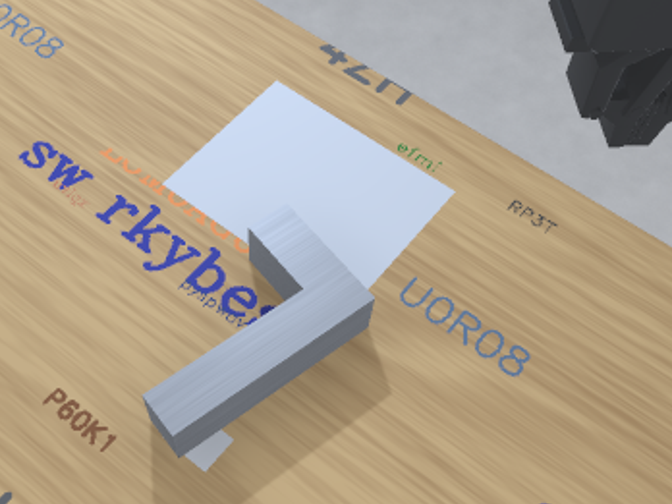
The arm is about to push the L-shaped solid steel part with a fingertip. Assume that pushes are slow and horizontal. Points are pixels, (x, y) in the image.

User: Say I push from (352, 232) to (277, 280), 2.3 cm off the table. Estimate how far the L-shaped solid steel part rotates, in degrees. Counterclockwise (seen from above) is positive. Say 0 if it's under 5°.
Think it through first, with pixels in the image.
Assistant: In the image, it goes mostly left.
The center of mass is at (271, 330). Projected to the push's height, it's at (271, 320).
The push's line passes above the center of mass.
Pushing left, above the center of mass, turns it counterclockwise.
Answer: 14
